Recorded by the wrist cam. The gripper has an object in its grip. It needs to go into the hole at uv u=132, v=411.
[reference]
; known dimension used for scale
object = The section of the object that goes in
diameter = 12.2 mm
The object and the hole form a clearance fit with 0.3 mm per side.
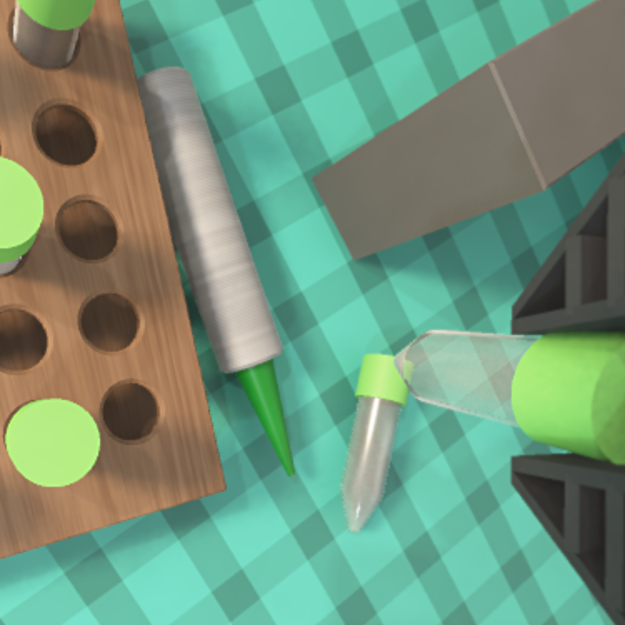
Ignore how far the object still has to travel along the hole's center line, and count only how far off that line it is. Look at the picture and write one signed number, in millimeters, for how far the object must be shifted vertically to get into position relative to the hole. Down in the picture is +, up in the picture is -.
+8.2 mm
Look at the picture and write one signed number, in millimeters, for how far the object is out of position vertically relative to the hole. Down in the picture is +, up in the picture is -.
-8.2 mm
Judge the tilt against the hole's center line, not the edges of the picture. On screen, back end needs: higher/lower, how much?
Higher, 8°
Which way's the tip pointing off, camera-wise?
Away from the camera.
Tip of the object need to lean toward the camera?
Yes
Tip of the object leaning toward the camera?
No
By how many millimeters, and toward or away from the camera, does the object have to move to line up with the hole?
40.0 mm toward the camera.
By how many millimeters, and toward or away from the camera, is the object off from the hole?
40.0 mm away from the camera.
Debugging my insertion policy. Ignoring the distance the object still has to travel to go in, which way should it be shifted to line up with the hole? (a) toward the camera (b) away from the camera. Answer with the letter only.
a
